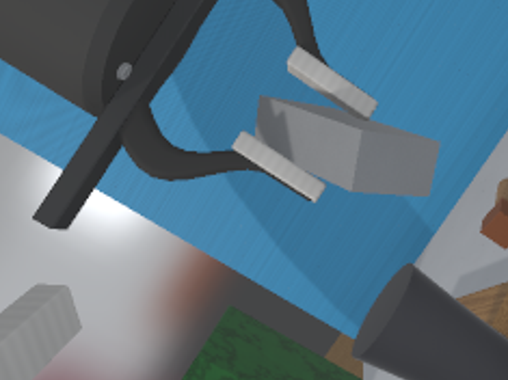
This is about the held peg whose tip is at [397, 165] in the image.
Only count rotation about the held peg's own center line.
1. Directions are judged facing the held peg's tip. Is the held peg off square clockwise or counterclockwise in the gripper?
counterclockwise
